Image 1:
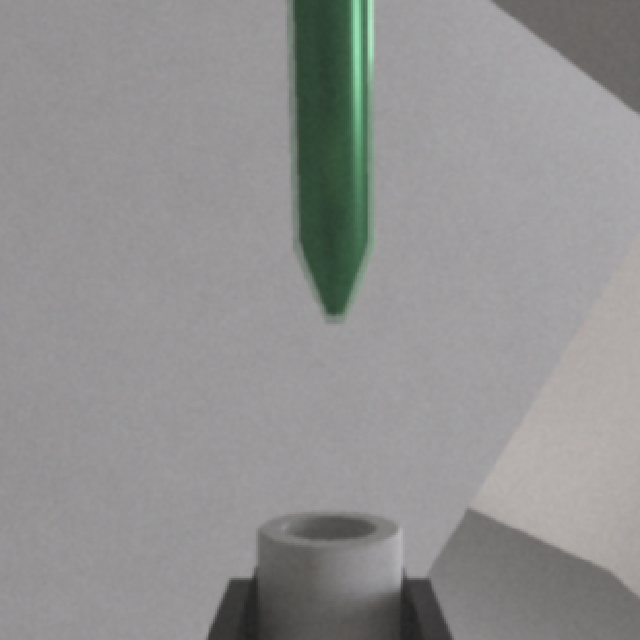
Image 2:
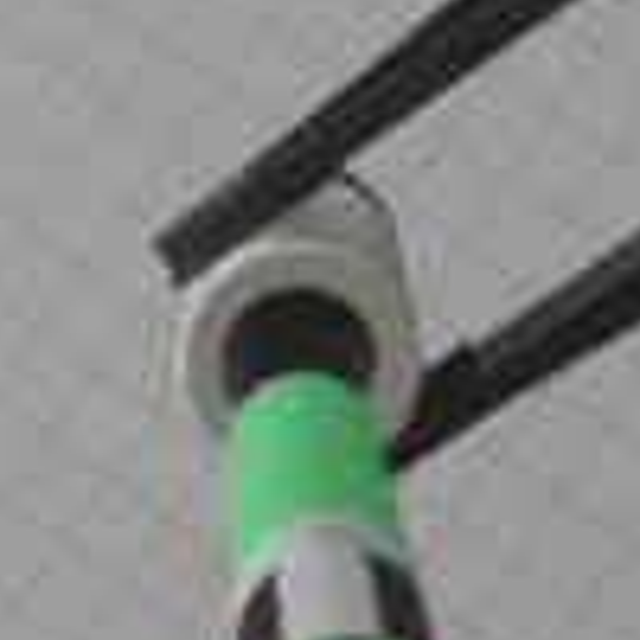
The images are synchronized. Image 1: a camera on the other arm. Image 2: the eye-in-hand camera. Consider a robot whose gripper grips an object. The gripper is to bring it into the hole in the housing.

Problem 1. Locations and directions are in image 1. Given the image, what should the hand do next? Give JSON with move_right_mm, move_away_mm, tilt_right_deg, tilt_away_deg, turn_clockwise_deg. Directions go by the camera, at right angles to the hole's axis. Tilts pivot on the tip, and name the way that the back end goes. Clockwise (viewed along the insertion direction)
{"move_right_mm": -0.6, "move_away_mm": 0.4, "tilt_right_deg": 1, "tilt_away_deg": 1, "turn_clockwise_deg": 0}

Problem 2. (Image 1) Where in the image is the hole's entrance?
(329, 527)

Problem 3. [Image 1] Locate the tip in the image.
(335, 322)

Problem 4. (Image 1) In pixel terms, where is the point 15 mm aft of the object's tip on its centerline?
(332, 182)

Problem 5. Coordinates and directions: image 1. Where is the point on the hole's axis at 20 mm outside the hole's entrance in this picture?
(329, 354)

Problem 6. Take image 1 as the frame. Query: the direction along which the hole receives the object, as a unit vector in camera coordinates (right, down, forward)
[0.00, 0.98, 0.18]

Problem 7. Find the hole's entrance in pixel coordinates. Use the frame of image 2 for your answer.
(300, 364)

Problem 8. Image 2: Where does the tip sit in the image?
(299, 421)

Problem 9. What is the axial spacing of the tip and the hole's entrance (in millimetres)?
23.5

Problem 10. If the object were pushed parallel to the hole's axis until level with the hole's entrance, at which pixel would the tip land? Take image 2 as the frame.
(299, 354)

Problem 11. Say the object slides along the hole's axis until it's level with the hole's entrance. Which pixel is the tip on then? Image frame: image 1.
(335, 528)

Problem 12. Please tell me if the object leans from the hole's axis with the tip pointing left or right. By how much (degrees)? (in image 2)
2° left

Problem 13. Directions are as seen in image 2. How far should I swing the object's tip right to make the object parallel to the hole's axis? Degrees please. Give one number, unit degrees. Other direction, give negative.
+2
